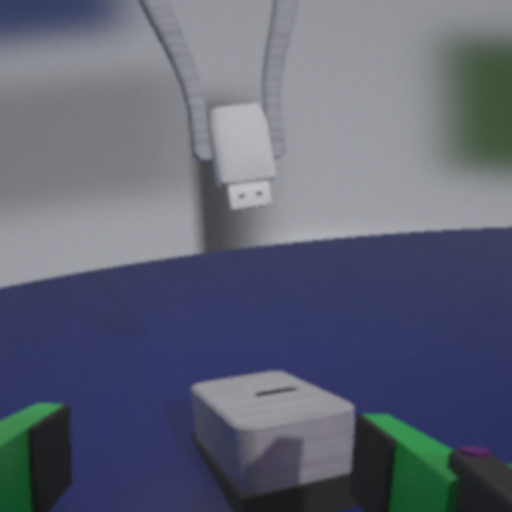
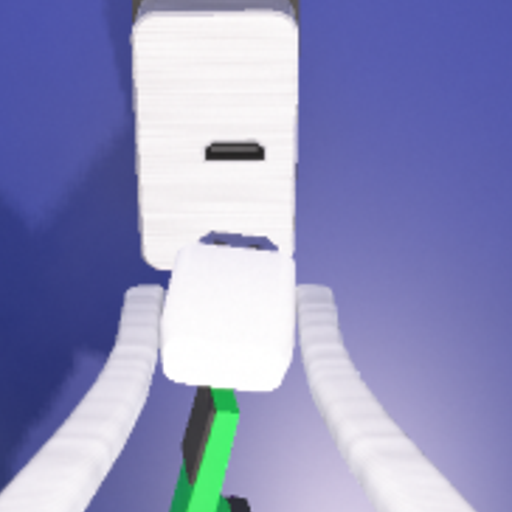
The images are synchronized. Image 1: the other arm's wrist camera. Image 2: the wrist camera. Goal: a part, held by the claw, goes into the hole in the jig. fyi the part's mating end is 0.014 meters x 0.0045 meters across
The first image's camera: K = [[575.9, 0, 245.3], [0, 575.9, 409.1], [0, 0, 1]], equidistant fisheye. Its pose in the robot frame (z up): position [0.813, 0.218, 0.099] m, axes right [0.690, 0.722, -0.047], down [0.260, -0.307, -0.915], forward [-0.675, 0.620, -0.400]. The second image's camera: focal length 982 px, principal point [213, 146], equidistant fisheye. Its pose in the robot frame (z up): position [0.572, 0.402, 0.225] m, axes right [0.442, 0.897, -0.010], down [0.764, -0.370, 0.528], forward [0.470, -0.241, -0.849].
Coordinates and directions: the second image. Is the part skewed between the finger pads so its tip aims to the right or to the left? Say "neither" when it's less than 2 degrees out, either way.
Right
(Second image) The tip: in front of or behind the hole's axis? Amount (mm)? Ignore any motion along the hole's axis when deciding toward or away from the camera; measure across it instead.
9.4 mm in front
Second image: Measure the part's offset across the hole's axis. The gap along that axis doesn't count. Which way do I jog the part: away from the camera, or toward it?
away
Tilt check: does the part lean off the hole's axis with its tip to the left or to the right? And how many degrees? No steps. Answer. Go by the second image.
4 degrees right
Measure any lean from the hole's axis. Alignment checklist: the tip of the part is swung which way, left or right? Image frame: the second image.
right
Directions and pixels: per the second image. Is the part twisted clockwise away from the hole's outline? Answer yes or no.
Yes
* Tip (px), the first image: [250, 207]
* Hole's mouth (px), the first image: [275, 391]
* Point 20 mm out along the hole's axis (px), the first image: [270, 333]
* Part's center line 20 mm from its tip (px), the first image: [241, 151]
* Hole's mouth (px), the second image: [234, 150]
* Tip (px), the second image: [238, 244]
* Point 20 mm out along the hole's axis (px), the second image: [235, 186]
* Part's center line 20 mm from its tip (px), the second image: [230, 305]
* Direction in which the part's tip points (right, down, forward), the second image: [0.08, -0.40, 0.91]
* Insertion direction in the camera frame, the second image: [0.01, -0.39, 0.92]
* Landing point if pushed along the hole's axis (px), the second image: [235, 114]
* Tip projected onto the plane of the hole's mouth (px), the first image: [267, 386]
